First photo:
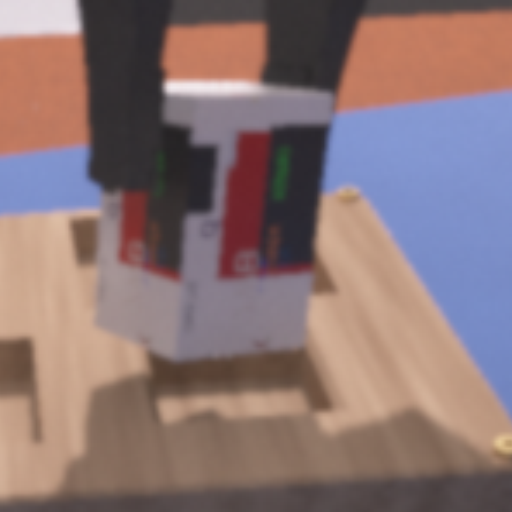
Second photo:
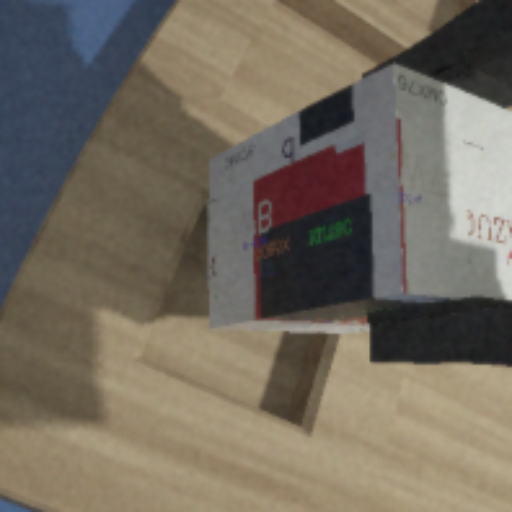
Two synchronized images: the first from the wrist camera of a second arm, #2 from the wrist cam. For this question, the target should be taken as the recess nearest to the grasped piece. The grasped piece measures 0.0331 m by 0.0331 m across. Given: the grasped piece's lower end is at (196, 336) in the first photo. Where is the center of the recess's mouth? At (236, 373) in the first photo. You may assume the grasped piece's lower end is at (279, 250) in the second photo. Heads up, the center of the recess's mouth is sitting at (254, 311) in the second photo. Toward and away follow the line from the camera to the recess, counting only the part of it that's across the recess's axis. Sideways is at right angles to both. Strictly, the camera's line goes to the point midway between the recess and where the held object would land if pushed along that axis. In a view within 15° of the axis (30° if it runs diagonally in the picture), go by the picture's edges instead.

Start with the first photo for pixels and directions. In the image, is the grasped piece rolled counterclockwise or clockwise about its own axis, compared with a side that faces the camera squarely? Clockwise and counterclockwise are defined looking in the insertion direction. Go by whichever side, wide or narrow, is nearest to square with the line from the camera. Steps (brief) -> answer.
Across its tip, its midline runs from (132, 342) to (258, 330)
Square to the camera, that would run from (121, 332) to (273, 340)
So it's rolled about 35° counterclockwise
=> counterclockwise
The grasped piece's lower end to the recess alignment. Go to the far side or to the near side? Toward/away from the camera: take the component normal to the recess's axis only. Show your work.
The first photo: tip at (196, 336), recess at (236, 373)
The second photo: tip at (279, 250), recess at (254, 311)
Let g be the gap along the axis, d the offset away from the first photo's camera, and s the offset to the right in the first photo
s ≈ -9.0 mm
In the first photo it looks 7.8 mm out along the axis: 0.89 g + 0.45 d + 0.01 s = 7.8
In the second photo it looks -7.2 mm across the axis (down is positive): 0.92 d + 0.39 s = -7.2
Solving: g = 10.9 mm, d = -4.0 mm
=> far side
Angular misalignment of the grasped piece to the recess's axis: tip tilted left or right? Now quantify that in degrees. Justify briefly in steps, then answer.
Tip at (196, 336)
50 mm back along its center line: (217, 94)
If it were straight, that would be at (202, 104)
The difference has a component of 14.0 px right
At about 5.02 px/mm, that's 14.0 / 5.02 = 2.8 mm
Its back end leans asin(2.8 / 50) = 3° that way, so its tip points left
=> left, 3°
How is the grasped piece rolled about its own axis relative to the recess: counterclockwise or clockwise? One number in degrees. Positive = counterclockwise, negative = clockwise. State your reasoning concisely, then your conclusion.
Across its tip, its midline runs from (132, 342) to (258, 330)
Matched to the recess, that would run from (121, 335) to (271, 338)
So it's rolled about 26° counterclockwise
=> 26
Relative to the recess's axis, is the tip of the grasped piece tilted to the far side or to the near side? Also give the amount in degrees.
near side, 12°
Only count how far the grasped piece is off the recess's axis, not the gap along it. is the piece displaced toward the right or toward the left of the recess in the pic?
toward the left
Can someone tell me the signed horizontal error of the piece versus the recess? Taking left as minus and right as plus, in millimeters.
-9.0 mm
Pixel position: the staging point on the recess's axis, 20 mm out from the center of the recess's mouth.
(240, 289)
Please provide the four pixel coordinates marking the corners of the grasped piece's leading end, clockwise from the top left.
(93, 326), (216, 315), (304, 346), (174, 360)
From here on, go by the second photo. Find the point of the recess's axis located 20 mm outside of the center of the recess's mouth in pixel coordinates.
(297, 280)
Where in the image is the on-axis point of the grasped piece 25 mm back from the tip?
(361, 225)
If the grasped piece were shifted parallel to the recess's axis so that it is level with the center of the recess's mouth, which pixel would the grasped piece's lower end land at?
(257, 268)
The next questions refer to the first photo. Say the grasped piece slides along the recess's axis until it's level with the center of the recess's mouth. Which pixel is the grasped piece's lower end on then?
(195, 381)
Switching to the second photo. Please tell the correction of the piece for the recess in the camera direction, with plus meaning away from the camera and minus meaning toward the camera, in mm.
-7.1 mm
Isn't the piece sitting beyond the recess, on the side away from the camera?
Yes
